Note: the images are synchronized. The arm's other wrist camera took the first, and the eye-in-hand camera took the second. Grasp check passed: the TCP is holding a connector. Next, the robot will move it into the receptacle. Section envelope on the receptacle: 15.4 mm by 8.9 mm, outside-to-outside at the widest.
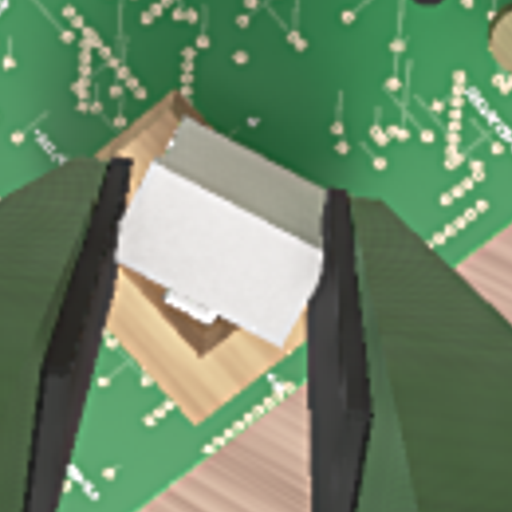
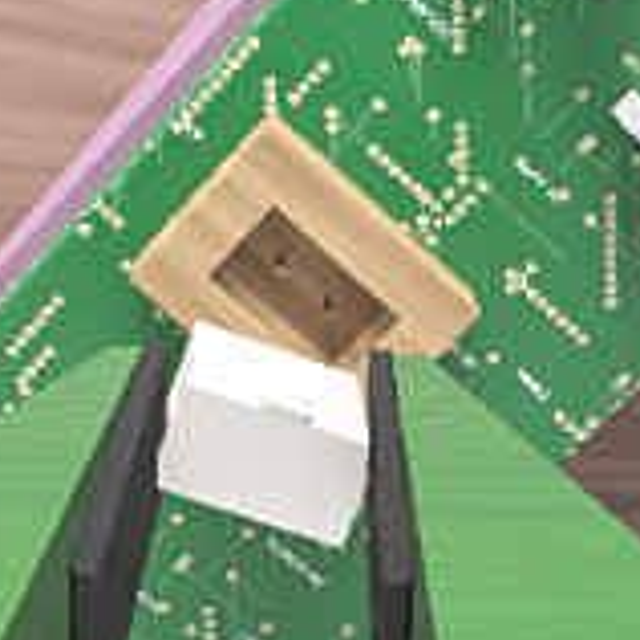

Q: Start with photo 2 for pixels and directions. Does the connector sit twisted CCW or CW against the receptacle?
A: It sits twisted 22° CCW.
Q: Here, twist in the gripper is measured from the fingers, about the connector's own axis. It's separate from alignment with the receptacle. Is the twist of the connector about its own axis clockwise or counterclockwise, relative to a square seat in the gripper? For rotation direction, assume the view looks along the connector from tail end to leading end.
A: Clockwise
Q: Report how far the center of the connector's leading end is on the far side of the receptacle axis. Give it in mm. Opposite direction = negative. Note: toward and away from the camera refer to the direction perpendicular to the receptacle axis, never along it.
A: +9
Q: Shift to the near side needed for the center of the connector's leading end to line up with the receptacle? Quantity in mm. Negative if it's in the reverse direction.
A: +9
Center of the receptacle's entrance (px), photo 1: [182, 271]
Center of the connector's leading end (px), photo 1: [236, 192]
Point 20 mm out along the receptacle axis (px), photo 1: [163, 365]
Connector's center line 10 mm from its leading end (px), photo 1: [225, 229]
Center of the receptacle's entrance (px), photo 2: [304, 297]
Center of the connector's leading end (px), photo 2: [260, 391]
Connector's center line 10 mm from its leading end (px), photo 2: [262, 435]
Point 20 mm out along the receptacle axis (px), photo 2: [304, 376]
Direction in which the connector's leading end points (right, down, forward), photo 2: [-0.04, -0.22, 0.98]
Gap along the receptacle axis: 1 mm
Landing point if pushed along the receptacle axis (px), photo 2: [260, 388]
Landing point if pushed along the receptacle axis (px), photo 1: [236, 190]
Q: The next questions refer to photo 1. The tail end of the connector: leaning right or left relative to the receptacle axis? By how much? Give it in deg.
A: 3° left
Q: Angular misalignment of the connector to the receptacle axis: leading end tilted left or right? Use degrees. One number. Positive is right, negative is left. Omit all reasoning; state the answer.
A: +3
